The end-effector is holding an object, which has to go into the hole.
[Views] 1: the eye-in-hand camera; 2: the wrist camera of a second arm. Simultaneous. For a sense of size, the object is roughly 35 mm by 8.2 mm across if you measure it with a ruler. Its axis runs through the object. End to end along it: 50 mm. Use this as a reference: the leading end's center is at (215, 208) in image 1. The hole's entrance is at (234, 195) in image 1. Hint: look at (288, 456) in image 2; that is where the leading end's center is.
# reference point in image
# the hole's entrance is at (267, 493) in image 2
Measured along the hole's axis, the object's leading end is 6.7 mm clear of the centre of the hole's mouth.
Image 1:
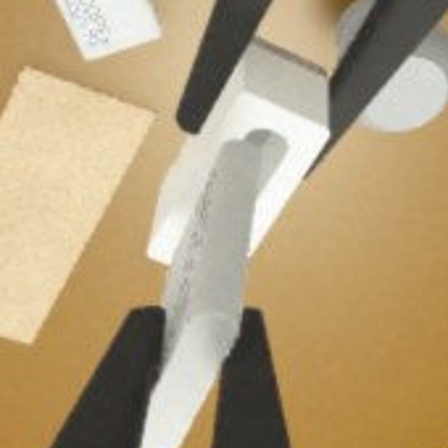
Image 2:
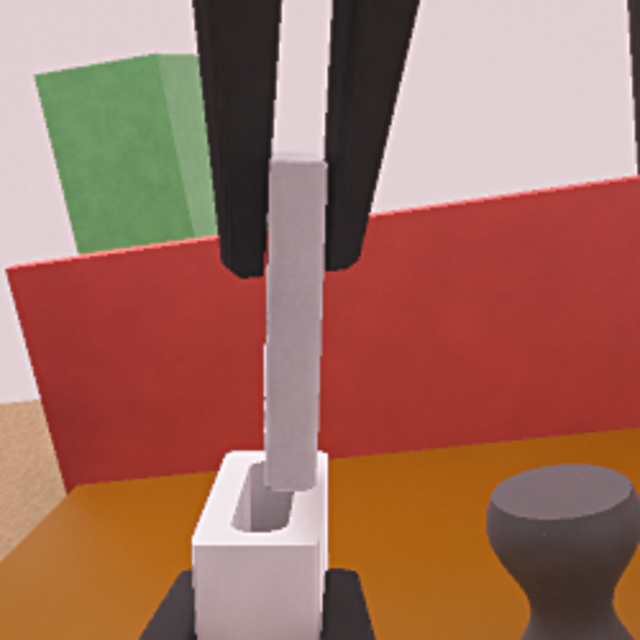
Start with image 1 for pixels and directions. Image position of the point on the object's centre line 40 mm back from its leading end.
(189, 347)

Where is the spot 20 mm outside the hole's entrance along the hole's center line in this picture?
(228, 259)

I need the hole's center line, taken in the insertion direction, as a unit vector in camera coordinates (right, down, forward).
[0.00, -0.59, 0.81]

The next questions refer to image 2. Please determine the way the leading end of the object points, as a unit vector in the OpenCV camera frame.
[-0.05, 0.95, 0.32]

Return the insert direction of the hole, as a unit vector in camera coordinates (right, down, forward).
[0.00, 0.95, 0.31]

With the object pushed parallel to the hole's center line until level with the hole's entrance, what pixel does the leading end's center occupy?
(289, 493)

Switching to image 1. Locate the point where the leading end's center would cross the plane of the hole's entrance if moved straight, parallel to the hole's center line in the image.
(218, 188)

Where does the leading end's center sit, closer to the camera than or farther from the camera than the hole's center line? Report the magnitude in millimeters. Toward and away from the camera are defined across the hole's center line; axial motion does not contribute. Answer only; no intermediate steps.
Closer, 1 mm

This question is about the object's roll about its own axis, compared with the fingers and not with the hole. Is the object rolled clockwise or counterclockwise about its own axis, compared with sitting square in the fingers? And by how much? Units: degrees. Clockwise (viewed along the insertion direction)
Clockwise, 22°

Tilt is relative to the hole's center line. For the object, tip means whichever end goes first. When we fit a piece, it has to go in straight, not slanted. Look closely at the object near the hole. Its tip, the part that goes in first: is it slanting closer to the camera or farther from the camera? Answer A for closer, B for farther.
B

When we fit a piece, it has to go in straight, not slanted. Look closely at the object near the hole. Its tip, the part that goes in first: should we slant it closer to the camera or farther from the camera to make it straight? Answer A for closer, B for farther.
A

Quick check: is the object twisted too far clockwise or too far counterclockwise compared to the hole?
counterclockwise

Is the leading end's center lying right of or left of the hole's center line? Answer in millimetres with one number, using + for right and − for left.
-4

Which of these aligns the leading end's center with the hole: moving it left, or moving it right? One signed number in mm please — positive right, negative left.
4

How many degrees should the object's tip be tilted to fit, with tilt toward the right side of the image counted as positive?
-2°

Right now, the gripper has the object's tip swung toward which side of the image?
Right
